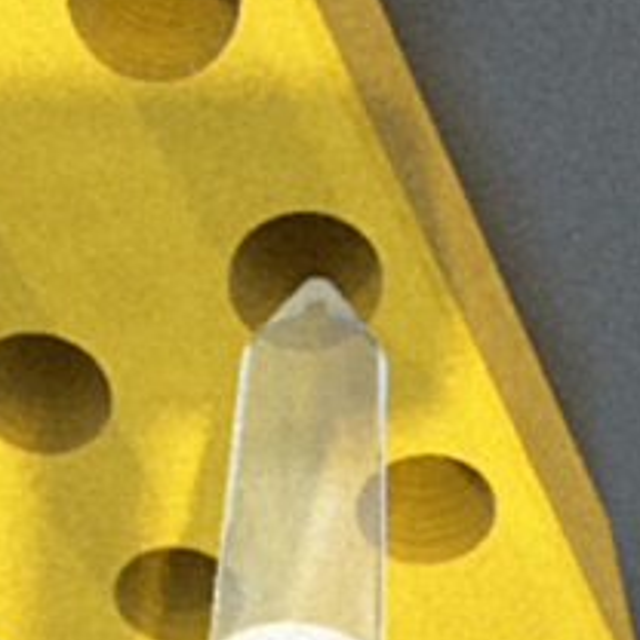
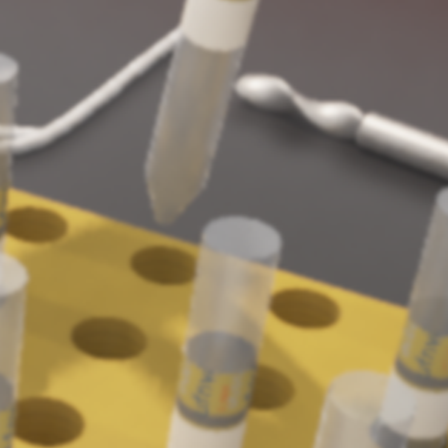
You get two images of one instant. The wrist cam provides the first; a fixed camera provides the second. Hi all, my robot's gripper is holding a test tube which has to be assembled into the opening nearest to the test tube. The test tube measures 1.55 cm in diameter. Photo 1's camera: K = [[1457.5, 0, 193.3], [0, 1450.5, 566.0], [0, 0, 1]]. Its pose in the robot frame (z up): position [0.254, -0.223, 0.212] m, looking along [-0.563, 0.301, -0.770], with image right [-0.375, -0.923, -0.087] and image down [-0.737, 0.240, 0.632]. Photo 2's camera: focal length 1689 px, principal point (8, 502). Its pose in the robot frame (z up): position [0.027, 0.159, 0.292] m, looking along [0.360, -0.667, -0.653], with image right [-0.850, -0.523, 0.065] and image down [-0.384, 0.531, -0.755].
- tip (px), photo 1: (317, 292)
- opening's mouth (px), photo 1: (304, 283)
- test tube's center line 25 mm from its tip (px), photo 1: (308, 440)
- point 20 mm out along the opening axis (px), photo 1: (299, 369)
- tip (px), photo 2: (163, 219)
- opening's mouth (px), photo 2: (165, 265)
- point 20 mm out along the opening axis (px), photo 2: (175, 198)
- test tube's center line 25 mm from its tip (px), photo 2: (184, 140)
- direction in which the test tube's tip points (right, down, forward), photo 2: [-0.14, 0.66, 0.73]
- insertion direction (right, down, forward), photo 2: [-0.07, 0.75, 0.65]
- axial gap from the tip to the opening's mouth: 10.8 mm
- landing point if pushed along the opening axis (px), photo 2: (158, 255)
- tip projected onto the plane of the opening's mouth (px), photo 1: (319, 248)

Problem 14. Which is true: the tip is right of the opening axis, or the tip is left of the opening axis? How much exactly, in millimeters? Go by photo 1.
right, 1.6 mm

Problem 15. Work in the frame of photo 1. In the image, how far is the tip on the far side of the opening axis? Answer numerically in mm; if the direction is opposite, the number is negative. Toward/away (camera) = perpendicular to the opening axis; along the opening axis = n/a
-4.8

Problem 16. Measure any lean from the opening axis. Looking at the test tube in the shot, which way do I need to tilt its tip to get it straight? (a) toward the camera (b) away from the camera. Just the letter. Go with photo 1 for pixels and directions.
b

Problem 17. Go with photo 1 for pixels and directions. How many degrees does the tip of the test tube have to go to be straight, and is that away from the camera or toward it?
8.3°, away from the camera

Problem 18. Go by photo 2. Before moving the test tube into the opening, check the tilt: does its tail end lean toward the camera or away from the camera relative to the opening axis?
toward

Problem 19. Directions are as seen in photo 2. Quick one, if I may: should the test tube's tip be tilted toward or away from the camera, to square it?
Toward
